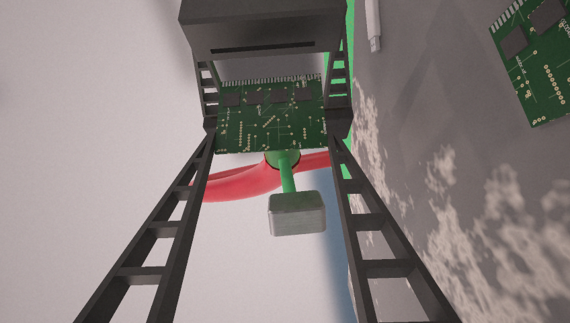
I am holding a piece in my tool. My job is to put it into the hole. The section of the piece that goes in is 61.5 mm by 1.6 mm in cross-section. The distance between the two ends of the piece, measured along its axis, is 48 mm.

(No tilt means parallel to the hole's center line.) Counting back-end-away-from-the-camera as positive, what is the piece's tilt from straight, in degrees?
3 degrees

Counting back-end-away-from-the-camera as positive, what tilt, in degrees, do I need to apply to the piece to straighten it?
-3 degrees

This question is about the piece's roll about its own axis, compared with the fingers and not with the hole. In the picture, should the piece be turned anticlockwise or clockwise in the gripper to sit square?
clockwise

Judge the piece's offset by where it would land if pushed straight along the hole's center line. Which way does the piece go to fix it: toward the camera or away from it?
Toward the camera, 9.1 mm.

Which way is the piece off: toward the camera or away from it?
Away from the camera, 9.1 mm.

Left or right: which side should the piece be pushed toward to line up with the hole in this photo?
left

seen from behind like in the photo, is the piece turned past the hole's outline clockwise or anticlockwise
anticlockwise

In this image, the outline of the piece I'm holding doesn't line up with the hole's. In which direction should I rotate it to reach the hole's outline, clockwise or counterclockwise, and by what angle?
Clockwise, 2°.
